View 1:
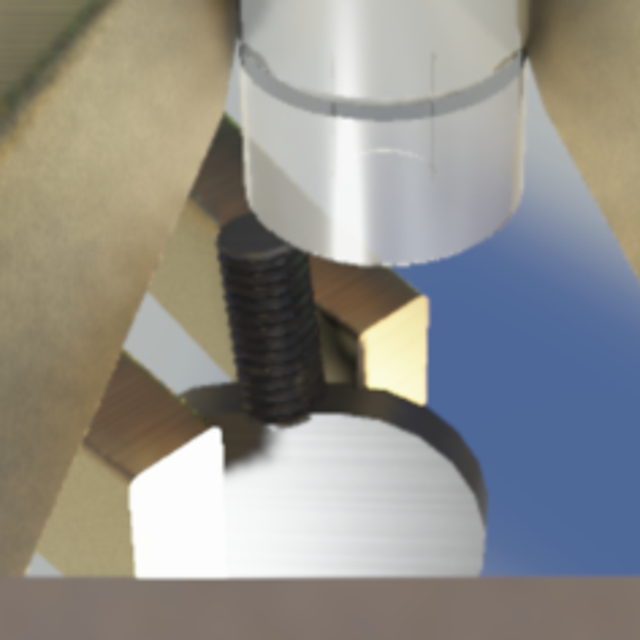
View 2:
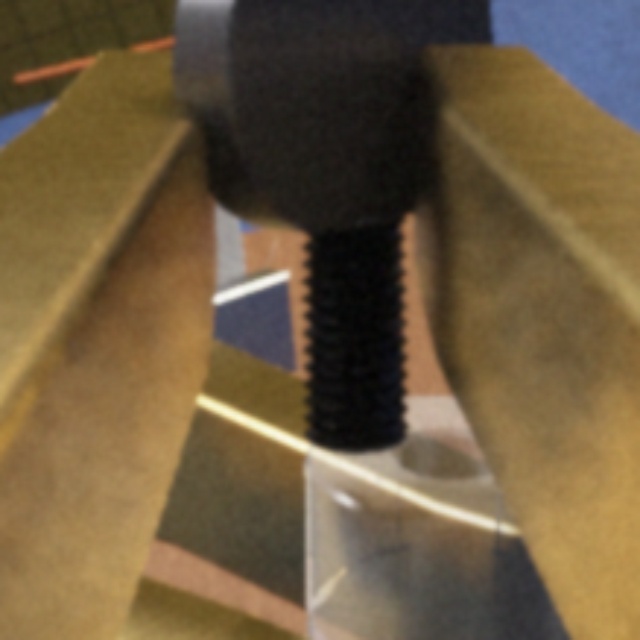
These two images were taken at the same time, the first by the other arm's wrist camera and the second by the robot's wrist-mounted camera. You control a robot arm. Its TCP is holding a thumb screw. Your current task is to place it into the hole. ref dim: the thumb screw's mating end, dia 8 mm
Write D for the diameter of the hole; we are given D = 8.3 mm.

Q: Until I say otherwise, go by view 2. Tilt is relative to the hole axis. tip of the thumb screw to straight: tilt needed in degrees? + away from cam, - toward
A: +8°
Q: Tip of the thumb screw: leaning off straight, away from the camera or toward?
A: Toward
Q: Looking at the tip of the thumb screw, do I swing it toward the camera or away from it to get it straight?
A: Away
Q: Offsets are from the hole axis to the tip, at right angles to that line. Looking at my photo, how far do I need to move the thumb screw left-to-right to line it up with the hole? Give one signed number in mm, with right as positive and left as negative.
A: +7 mm
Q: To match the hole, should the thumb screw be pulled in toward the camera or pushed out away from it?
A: Pushed out
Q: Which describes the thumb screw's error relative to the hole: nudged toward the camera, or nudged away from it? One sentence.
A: It's nudged toward the camera.
